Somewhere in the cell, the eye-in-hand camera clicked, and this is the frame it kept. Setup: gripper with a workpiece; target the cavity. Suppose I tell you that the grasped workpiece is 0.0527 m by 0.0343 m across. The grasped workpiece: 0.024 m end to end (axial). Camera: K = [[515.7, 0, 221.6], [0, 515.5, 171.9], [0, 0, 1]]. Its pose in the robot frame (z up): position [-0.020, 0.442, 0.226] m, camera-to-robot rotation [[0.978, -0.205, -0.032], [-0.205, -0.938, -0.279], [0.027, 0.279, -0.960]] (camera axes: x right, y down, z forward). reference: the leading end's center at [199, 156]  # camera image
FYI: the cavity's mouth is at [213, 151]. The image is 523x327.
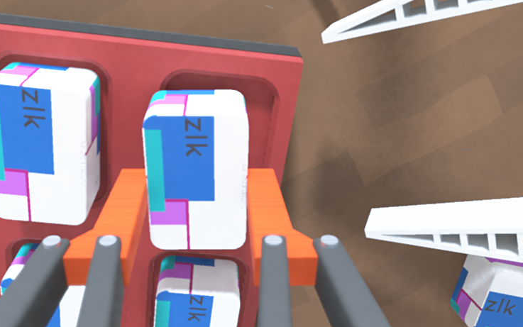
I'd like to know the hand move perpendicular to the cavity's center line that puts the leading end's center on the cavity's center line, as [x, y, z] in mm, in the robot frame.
[5.4, -0.5, 0.2]
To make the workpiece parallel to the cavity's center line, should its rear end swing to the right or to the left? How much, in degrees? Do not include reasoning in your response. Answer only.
0°
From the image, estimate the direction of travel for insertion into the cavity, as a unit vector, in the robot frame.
[0.06, 0.18, -0.98]
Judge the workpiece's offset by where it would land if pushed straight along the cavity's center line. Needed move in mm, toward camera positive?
0.9 mm
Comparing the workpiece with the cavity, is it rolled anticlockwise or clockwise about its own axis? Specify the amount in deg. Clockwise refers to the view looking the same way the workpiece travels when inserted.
Anticlockwise, 6°
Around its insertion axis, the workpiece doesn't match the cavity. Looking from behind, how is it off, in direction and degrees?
Counter-clockwise by 6°
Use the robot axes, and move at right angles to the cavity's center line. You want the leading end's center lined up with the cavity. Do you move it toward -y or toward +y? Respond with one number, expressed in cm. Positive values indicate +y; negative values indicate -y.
-0.05
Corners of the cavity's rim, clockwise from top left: [165, 71], [277, 83], [254, 220], [156, 211]
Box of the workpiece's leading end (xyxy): [150, 90, 245, 214]
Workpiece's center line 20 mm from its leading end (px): [197, 180]
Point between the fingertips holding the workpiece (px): [197, 180]
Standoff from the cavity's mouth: 0.28 cm
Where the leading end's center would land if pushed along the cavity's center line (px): [199, 153]
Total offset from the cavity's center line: 0.55 cm
